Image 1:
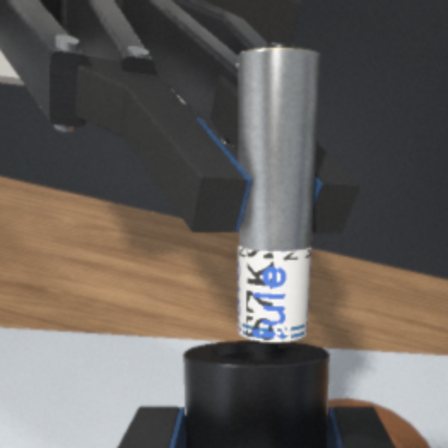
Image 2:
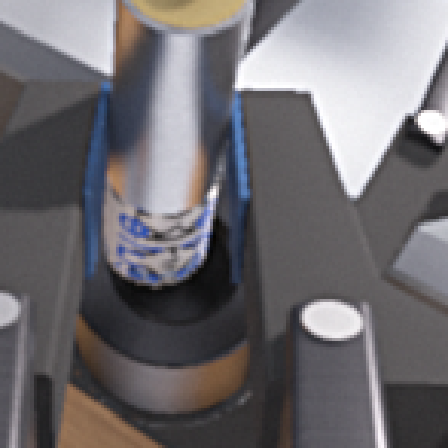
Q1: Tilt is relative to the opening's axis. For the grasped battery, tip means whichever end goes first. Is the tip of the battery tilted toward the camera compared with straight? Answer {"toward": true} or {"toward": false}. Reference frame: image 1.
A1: {"toward": false}
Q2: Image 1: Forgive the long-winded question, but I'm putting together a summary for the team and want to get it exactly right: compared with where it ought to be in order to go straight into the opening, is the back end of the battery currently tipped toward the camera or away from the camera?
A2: Toward
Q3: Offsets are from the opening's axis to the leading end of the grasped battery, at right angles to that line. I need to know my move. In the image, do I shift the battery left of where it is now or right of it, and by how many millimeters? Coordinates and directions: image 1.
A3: Left of it, 3.4 mm
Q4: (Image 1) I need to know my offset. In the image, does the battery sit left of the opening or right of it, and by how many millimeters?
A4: Right of it, 3.4 mm
